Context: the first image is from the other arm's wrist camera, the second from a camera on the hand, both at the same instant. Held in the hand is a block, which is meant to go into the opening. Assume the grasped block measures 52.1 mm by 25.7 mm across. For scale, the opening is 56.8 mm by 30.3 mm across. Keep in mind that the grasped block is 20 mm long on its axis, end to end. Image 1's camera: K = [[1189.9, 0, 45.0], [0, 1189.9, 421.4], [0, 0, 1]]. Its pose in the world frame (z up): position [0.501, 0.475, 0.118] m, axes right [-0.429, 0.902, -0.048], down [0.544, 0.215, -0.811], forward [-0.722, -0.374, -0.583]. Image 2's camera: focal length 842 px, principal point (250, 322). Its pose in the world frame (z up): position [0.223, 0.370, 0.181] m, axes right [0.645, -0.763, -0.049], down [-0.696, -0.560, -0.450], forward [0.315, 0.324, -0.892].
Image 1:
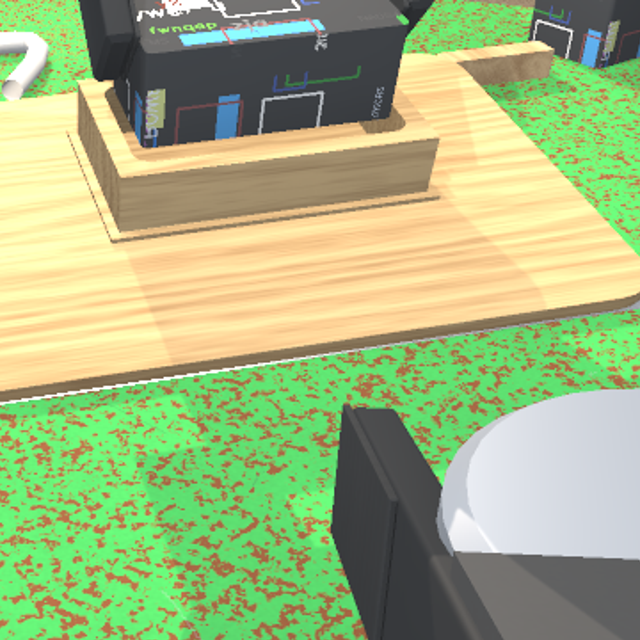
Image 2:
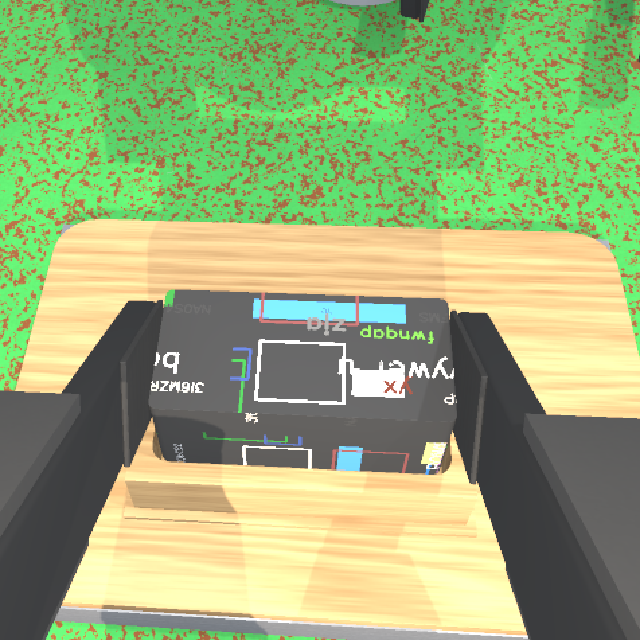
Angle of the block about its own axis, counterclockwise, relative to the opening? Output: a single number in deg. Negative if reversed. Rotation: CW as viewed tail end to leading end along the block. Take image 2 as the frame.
0

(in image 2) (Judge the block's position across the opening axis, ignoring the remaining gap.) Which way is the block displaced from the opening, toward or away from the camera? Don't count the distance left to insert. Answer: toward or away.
toward

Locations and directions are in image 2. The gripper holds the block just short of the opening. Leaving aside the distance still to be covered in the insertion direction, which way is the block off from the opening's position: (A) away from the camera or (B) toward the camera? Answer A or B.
B
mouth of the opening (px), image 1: (251, 107)
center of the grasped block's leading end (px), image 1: (248, 101)
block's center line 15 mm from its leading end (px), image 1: (256, 33)
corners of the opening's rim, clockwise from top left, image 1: (100, 87), (354, 57), (412, 129), (136, 163)
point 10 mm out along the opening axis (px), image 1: (257, 62)
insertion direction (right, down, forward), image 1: [0.02, 0.71, 0.70]
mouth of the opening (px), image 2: (302, 398)
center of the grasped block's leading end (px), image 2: (301, 408)
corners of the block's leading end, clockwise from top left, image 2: (178, 348), (432, 358), (440, 475), (161, 461)
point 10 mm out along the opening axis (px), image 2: (302, 371)
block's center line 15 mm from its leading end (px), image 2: (302, 367)
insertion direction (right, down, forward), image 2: [0.04, 0.58, 0.81]
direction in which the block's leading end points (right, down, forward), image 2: [0.04, 0.58, 0.81]
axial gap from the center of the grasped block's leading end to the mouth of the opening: 0 mm
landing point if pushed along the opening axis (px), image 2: (301, 408)
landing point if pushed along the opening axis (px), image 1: (248, 102)

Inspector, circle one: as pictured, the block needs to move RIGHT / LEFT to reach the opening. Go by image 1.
Right
